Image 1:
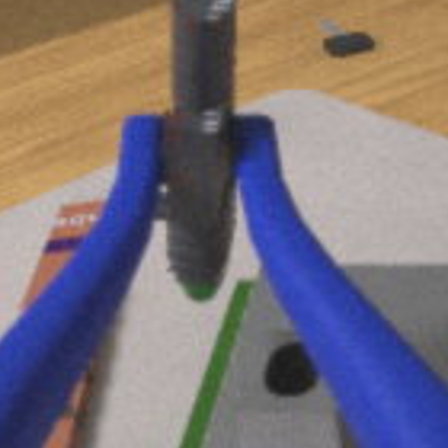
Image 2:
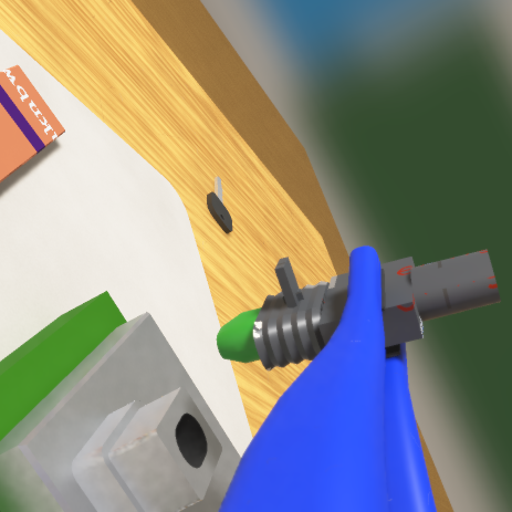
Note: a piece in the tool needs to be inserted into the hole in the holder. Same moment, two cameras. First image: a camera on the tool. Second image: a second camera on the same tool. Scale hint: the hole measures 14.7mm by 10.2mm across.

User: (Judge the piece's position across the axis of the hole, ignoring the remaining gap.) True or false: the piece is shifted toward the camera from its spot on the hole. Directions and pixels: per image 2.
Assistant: True
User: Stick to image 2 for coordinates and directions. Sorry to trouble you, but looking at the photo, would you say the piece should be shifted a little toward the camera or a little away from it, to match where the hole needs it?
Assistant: away
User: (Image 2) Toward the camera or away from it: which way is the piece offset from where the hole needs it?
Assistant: Toward
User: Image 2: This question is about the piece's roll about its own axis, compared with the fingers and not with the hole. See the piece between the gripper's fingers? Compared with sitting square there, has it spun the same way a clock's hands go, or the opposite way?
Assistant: It has spun the same way as a clock's hands, by 9°.
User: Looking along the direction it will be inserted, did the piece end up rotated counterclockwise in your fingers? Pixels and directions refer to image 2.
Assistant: No
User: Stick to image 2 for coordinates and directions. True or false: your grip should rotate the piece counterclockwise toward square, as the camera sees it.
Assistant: True
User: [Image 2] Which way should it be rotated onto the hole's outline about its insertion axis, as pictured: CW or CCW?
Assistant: CW
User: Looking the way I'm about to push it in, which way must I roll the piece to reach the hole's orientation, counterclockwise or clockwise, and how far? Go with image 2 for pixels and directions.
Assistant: Clockwise, 5°.
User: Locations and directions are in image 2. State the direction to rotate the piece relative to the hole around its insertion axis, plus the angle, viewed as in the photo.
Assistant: clockwise, 5°
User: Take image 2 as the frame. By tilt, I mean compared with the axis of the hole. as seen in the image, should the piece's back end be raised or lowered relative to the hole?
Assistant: it should be raised.
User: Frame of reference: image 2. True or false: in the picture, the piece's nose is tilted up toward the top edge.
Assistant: True
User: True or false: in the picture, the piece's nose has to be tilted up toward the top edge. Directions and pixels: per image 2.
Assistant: False
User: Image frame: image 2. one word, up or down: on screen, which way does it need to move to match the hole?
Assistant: down
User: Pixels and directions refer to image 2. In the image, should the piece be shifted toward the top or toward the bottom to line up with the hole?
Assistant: Toward the bottom
